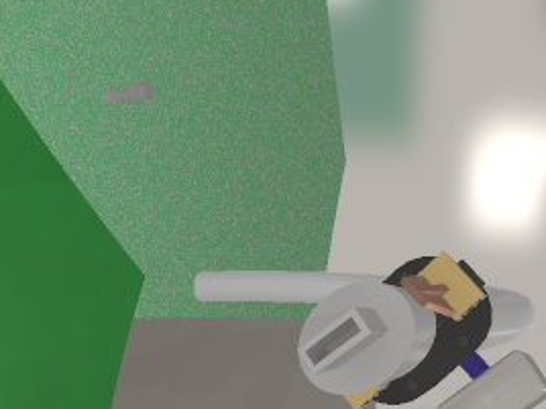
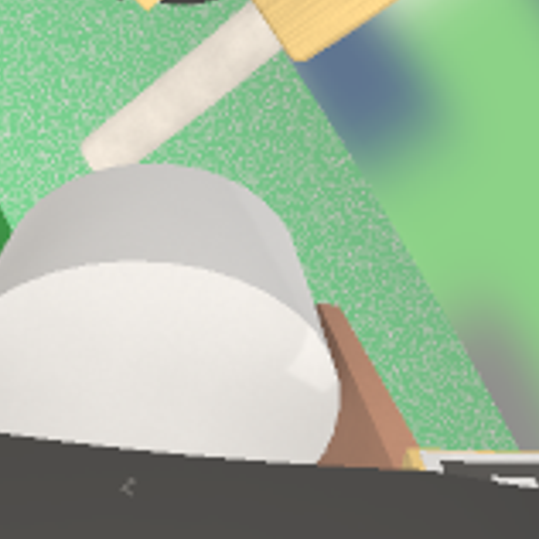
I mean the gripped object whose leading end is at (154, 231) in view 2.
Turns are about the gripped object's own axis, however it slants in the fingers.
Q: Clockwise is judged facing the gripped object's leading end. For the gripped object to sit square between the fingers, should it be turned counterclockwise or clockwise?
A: counterclockwise

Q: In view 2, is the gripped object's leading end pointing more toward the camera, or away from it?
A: away

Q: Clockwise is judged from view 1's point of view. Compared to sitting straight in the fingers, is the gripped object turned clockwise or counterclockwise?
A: clockwise
